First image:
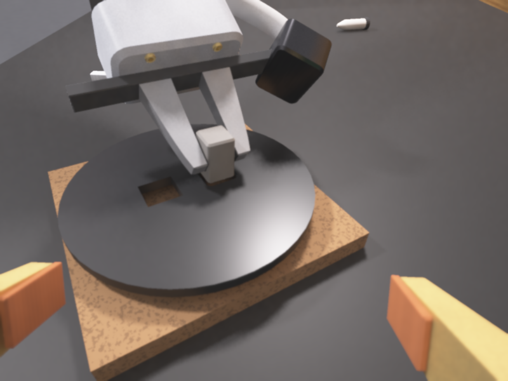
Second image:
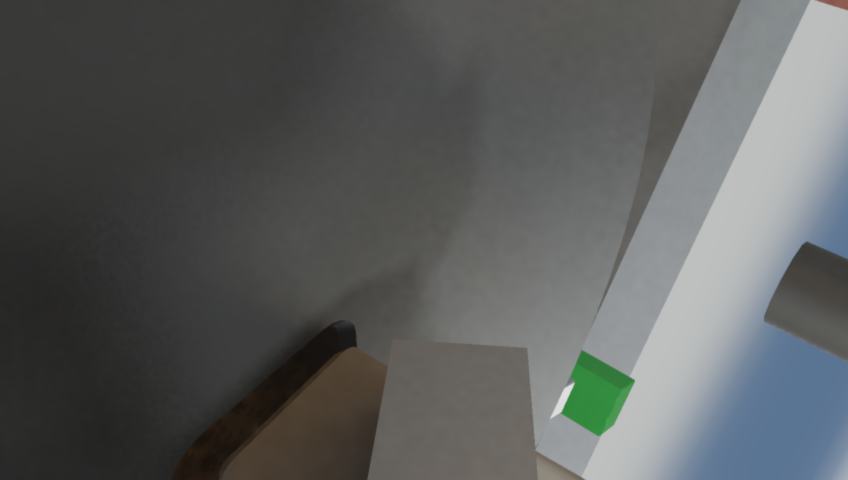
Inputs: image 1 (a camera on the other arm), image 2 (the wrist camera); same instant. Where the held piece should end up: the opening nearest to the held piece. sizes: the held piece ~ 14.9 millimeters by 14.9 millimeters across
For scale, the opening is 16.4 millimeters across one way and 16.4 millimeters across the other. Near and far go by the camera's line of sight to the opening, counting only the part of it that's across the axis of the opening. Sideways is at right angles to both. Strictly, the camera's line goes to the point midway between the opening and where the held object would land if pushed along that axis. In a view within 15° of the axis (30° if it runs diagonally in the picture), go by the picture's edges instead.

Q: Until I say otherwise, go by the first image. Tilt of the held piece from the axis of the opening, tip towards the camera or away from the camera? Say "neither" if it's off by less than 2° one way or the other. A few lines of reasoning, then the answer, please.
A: Tip at (215, 172)
20 mm back along its center line: (215, 140)
If it were straight, that would be at (213, 139)
The difference has a component of 0.5 px towards the camera
At about 1.08 px/mm, that's 0.5 / 1.08 = 0.5 mm
Its tail end leans asin(0.5 / 20) = 1° that way, so its tip points away from the camera
So: neither

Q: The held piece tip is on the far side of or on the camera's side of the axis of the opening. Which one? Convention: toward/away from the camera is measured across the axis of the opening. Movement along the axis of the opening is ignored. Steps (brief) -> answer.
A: The first image: tip at (215, 172), opening at (216, 172)
The second image: tip at (293, 455), opening at (279, 452)
Let g be the gap along the axis, d the offset away from the first image's camera, and s the offset to the right in the first image
s ≈ -0.4 mm
In the first image it looks -0.1 mm out along the axis: 0.8 g + 0.6 d = -0.1
In the second image it looks 1.0 mm out along the axis: 0.89 g - 0.31 d - 0.32 s = 1.0
Solving: g = 0.6 mm, d = -1.0 mm
So: camera's side

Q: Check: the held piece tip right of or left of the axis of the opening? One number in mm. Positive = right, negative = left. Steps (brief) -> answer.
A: Tip at (215, 172), opening at (216, 172)
Gap along the axis ≈ 0.6 mm
Pushed straight in, it lands at (215, 173)
Its miss has a component of 0.8 px left
Scale that way ≈ 1.91 px/mm
Offset = 0.8 / 1.91 = 0.4 mm
So: -0.4

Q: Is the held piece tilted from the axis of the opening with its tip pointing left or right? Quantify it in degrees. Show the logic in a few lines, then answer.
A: Tip at (215, 172)
20 mm back along its center line: (215, 140)
If it were straight, that would be at (213, 139)
The difference has a component of 1.9 px right
At about 2.07 px/mm, that's 1.9 / 2.07 = 0.9 mm
Its tail end leans asin(0.9 / 20) = 3° that way, so its tip points left
So: left, 3°

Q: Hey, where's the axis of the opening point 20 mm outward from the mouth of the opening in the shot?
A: (214, 139)

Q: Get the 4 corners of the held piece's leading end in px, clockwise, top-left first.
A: (199, 169), (221, 163), (232, 176), (209, 183)

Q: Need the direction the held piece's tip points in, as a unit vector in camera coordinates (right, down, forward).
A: [-0.06, 0.76, 0.65]

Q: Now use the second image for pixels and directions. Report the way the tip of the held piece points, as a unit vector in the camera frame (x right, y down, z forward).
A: [-0.81, -0.39, 0.44]

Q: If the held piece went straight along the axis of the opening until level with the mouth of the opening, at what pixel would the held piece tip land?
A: (287, 450)

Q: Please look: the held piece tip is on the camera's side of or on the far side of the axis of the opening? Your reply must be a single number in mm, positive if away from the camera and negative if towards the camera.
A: 1.0
